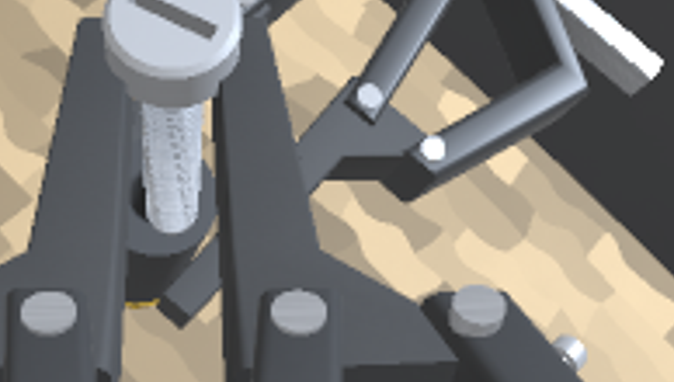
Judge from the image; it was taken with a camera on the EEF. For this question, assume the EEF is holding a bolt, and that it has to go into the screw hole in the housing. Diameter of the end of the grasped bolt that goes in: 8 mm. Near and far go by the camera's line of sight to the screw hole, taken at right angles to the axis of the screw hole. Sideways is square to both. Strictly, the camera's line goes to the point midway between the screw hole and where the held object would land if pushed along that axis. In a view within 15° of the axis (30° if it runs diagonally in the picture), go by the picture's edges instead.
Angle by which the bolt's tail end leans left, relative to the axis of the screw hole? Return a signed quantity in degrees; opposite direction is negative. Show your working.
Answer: Leading end at (171, 211)
50 mm back along its center line: (172, 41)
If it were straight, that would be at (229, 73)
The difference has a component of 65.1 px left
At about 8.95 px/mm, that's 65.1 / 8.95 = 7.3 mm
Its tail end leans asin(7.3 / 50) = 8° that way, so its leading end points right
Answer: 8
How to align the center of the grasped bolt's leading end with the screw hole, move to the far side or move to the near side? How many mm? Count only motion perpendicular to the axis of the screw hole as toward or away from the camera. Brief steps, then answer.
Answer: Leading end at (171, 211), screw hole at (157, 195)
Gap along the axis ≈ 2.5 mm
Pushed straight in, it lands at (169, 216)
Its miss has a component of 14.9 px to the near side
Scale that way ≈ 6.03 px/mm
Offset = 14.9 / 6.03 = 2.5 mm
Answer: Far side, 2.5 mm
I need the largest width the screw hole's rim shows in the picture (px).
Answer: 55 px
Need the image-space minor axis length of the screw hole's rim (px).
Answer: 51 px
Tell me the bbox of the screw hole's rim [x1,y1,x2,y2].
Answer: [129, 169, 184, 221]
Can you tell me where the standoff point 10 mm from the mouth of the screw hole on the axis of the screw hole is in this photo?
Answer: (164, 173)
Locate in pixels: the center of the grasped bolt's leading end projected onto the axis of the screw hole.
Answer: (159, 190)
